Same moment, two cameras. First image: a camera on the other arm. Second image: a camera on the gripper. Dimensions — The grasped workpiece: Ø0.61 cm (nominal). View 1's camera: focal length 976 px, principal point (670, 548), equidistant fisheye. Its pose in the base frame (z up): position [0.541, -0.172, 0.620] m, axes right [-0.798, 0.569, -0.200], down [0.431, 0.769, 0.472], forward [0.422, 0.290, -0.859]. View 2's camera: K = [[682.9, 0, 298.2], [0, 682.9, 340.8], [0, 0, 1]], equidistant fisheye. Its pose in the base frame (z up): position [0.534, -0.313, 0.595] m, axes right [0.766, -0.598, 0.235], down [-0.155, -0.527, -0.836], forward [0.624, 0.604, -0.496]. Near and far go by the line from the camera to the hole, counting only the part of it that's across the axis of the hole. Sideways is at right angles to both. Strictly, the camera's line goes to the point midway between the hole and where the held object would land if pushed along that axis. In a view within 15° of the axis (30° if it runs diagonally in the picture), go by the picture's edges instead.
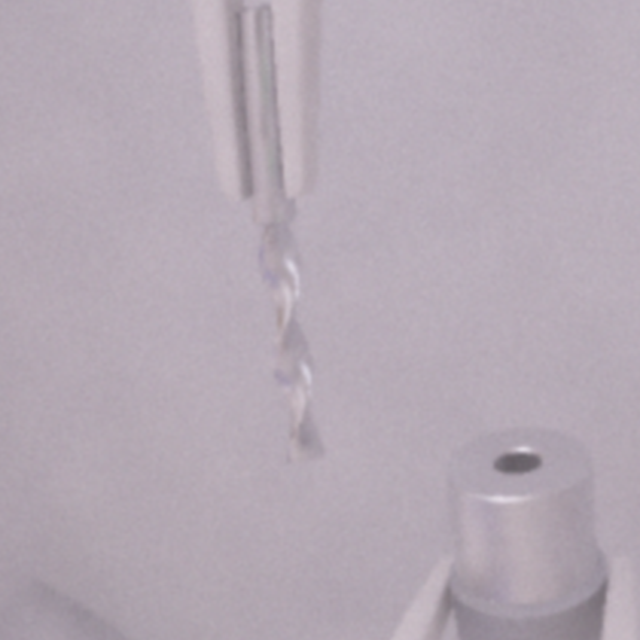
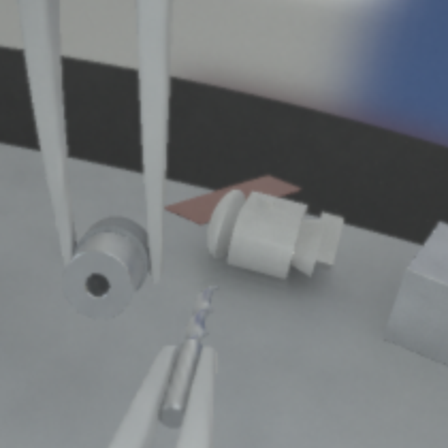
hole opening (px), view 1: (517, 460)
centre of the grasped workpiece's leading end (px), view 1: (306, 458)
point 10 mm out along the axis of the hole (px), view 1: (512, 397)
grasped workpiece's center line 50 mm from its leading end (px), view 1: (266, 125)
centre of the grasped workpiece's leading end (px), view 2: (209, 290)
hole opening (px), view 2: (97, 285)
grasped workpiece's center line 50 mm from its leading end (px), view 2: (183, 377)
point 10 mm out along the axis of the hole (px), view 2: (89, 299)
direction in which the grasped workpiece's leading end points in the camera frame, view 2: [-0.01, -0.45, 0.89]
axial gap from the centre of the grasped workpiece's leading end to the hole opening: 0 mm
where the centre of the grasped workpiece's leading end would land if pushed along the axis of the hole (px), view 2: (209, 290)
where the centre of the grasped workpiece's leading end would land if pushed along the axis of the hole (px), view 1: (306, 459)

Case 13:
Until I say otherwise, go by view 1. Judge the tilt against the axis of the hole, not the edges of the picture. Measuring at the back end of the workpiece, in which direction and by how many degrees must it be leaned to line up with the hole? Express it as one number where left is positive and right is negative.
+2°

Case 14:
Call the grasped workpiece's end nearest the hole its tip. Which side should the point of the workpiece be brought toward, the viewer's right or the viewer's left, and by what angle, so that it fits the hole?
The viewer's right, 2°

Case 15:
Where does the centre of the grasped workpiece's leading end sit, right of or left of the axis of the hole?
left

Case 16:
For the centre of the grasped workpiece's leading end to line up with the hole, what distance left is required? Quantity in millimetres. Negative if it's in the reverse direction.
-31

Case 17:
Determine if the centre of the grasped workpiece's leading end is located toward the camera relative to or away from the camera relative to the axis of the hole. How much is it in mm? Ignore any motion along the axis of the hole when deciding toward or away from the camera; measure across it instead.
away, 11 mm

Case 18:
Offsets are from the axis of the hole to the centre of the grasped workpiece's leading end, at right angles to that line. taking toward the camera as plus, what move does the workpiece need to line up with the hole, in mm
+11 mm
